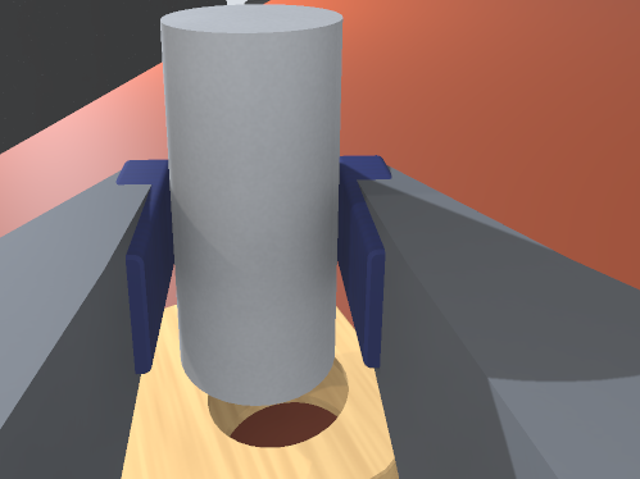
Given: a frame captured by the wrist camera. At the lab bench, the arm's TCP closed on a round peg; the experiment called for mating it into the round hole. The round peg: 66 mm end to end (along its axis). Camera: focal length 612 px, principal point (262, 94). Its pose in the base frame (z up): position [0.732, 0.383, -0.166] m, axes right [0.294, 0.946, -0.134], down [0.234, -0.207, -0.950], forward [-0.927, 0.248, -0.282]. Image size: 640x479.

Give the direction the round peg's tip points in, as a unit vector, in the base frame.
[-0.03, -0.12, -0.99]

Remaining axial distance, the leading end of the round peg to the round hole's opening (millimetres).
18 mm

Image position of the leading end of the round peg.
(257, 347)

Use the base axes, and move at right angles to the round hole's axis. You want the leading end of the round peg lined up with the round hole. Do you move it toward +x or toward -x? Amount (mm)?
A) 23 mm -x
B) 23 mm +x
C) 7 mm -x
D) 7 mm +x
C

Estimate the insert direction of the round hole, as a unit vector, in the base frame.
[0.00, 0.00, -1.00]

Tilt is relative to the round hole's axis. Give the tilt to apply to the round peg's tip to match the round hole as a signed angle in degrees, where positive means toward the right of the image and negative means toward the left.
+7°

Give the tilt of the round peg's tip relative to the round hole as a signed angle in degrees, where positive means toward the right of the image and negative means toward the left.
-7°

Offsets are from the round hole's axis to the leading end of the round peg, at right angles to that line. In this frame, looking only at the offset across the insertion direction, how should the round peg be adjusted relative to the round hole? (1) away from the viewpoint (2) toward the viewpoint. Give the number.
1

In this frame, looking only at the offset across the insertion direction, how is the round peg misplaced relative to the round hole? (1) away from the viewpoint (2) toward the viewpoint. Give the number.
2

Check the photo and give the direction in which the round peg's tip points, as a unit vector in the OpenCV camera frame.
[0.01, 0.96, 0.28]

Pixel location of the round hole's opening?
(277, 388)

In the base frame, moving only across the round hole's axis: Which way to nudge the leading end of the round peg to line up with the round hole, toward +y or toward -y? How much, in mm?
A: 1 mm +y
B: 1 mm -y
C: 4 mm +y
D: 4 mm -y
C

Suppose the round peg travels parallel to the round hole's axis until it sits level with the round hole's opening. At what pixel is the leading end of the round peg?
(269, 418)

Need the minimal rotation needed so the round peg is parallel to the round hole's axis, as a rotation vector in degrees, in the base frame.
[7, -2, 0]

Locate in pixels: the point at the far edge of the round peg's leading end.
(251, 301)
